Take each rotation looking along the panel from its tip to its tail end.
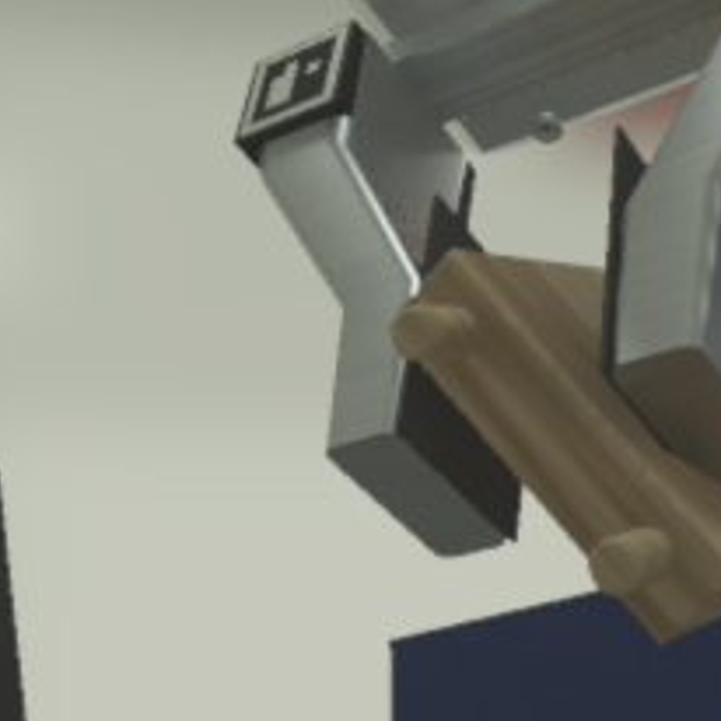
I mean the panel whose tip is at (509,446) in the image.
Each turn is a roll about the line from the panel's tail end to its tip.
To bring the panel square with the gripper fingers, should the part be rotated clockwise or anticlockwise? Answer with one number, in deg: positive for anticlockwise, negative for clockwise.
-30
